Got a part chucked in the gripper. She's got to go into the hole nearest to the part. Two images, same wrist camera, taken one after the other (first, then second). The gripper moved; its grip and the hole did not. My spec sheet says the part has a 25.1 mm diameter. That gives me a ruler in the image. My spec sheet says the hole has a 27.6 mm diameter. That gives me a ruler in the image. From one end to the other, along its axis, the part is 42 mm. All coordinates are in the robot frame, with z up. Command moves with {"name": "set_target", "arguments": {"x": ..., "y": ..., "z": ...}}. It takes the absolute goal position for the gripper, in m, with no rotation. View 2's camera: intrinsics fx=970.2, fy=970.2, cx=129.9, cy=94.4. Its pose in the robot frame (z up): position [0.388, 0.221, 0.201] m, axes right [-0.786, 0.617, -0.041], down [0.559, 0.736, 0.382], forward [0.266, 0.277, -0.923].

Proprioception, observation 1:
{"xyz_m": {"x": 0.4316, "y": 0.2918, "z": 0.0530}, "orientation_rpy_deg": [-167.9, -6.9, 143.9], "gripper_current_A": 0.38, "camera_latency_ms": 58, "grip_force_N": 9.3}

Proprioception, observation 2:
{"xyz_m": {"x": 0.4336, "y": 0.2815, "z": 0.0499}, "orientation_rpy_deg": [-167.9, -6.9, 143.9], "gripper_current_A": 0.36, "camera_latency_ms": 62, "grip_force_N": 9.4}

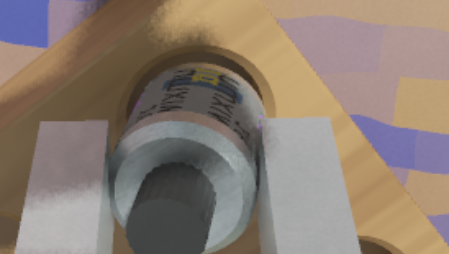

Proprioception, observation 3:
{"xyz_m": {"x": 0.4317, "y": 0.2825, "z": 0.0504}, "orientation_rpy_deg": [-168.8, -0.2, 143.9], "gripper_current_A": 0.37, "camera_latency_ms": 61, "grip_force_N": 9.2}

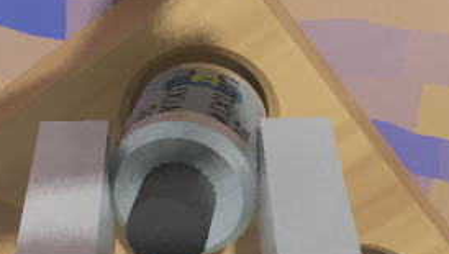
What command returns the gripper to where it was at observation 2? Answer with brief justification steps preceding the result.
Now at {"x": 0.4317, "y": 0.2825, "z": 0.0504}
Move by {"x": 0.0019, "y": -0.0010, "z": -0.0005}
x: 0.4317 + 0.0019 = 0.4336
y: 0.2825 - 0.0010 = 0.2815
z: 0.0504 - 0.0005 = 0.0499
=> {"name": "set_target", "arguments": {"x": 0.4336, "y": 0.2815, "z": 0.0499}}
